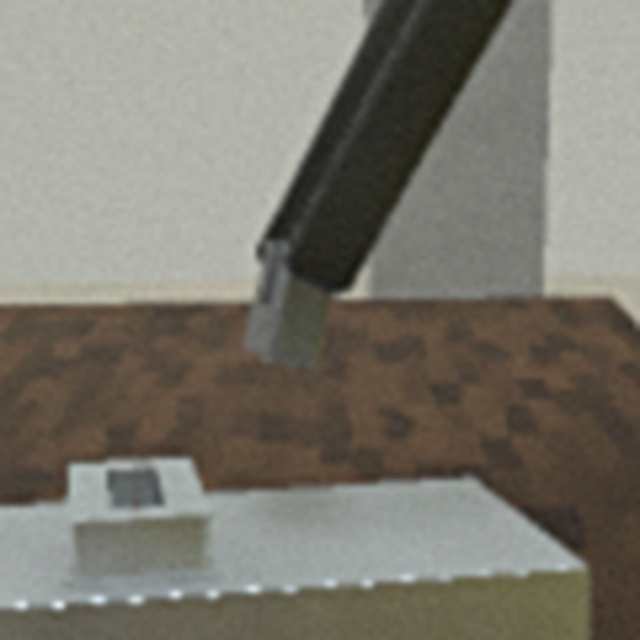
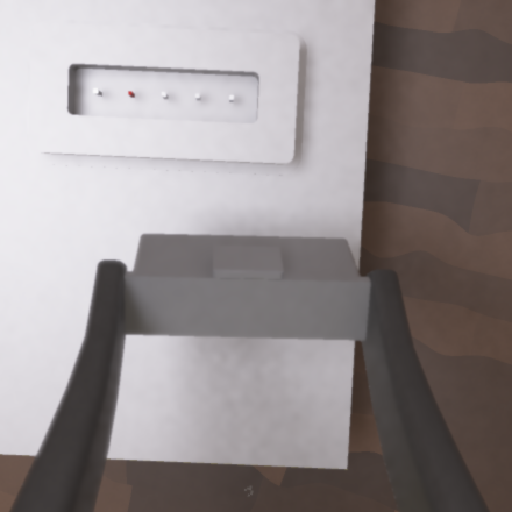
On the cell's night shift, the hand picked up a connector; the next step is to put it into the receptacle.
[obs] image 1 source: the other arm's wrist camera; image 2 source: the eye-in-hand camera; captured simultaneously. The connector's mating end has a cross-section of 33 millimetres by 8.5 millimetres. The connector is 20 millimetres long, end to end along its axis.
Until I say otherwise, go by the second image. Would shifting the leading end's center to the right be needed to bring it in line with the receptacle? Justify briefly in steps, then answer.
Leading end at (243, 260), receptacle at (163, 93)
Gap along the axis ≈ 19.0 mm
Pushed straight in, it lands at (241, 252)
Its miss has a component of 78.0 px to the right
Scale that way ≈ 5.65 px/mm
Offset = 78.0 / 5.65 = 13.8 mm
=> No

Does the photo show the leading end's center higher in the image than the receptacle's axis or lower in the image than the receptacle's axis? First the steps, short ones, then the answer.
Leading end at (243, 260), receptacle at (163, 93)
Gap along the axis ≈ 19.0 mm
Pushed straight in, it lands at (241, 252)
Its miss has a component of 158.8 px toward the bottom of the picture
Scale that way ≈ 5.69 px/mm
Offset = 158.8 / 5.69 = 27.9 mm
=> Lower

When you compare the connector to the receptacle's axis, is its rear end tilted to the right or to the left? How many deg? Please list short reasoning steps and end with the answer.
Leading end at (243, 260)
20 mm back along its center line: (246, 308)
If it were straight, that would be at (245, 270)
The difference has a component of 1.7 px to the right
At about 7.08 px/mm, that's 1.7 / 7.08 = 0.2 mm
Its rear end leans asin(0.2 / 20) = 1° that way, so its leading end points to the left
=> 1 degree right

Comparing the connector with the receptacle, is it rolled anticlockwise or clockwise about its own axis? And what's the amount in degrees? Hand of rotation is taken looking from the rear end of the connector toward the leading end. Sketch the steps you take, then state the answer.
Across its leading end, its midline runs from (139, 257) to (346, 262)
Matched to the receptacle, that would run from (139, 256) to (345, 264)
So it's rolled about 1° anticlockwise
=> 1 degree anticlockwise

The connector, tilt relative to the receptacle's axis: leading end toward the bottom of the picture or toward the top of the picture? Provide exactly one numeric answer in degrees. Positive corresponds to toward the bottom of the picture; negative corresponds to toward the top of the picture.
-16

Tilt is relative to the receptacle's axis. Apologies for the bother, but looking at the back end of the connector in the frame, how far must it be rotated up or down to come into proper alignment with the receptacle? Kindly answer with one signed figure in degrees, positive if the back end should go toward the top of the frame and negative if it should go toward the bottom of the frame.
+16°

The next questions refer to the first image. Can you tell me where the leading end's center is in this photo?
(276, 357)

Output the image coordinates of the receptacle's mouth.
(134, 487)

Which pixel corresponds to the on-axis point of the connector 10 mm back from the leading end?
(289, 303)

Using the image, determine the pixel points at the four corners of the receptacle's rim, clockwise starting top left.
(106, 469), (155, 466), (165, 506), (109, 510)

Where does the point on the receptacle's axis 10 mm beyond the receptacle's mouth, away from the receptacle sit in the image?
(131, 429)

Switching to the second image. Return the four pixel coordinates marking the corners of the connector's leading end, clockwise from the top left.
(139, 232), (348, 237), (344, 287), (139, 282)

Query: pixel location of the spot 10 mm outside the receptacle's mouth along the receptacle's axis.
(159, 88)

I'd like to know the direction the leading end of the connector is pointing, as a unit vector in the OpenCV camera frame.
[-0.02, -0.37, 0.93]

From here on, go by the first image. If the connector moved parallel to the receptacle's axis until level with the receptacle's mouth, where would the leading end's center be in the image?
(280, 461)

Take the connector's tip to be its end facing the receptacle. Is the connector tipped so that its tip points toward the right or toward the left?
Its tip points toward the left.

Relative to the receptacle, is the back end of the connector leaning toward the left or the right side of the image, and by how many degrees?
Toward the right side, 15 degrees
